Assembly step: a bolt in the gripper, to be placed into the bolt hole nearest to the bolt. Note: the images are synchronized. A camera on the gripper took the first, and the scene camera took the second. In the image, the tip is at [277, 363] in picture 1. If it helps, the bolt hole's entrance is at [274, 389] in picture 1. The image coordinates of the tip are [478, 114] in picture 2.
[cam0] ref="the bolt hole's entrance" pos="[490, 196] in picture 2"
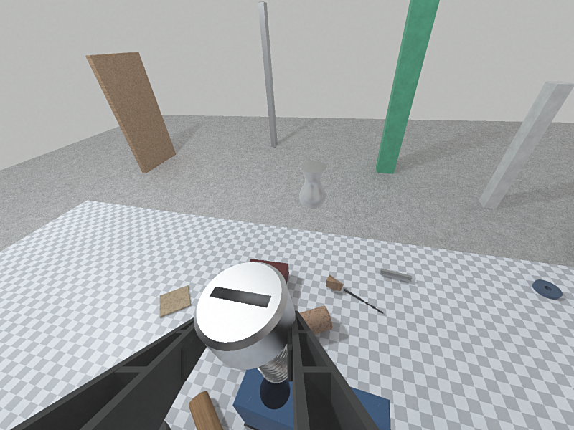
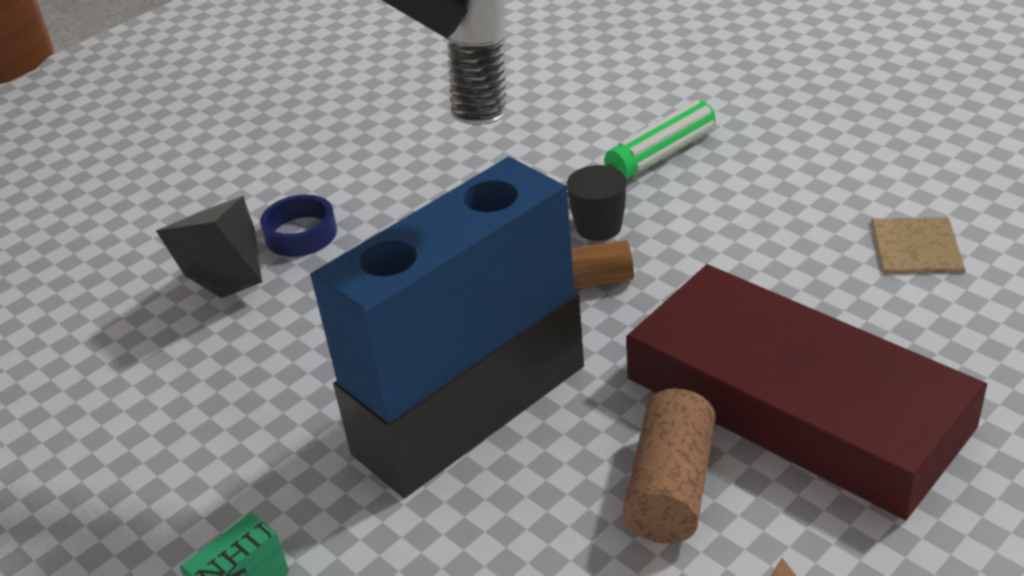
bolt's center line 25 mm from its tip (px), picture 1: [266, 344]
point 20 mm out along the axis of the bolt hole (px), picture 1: [272, 379]
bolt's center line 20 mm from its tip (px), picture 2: [476, 59]
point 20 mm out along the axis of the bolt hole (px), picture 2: [484, 150]
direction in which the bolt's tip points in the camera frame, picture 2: [0.01, 0.85, 0.53]
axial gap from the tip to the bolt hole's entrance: 39 mm
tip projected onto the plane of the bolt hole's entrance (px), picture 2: [489, 204]
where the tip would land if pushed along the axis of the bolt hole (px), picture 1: [281, 385]
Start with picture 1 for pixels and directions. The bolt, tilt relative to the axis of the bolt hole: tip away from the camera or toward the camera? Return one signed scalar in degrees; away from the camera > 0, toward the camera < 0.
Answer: -3
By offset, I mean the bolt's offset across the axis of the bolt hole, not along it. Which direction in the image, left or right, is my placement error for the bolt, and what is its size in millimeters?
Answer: Right, 5 mm
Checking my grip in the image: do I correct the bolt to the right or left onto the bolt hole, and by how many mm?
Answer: Left, 5 mm
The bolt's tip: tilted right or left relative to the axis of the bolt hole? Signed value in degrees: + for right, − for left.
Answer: 8
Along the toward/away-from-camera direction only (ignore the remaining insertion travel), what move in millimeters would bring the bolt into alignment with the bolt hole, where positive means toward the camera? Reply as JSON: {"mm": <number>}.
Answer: {"mm": 1}
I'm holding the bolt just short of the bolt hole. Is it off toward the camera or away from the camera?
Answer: It's off away from the camera.
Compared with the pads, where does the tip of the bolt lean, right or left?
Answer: right
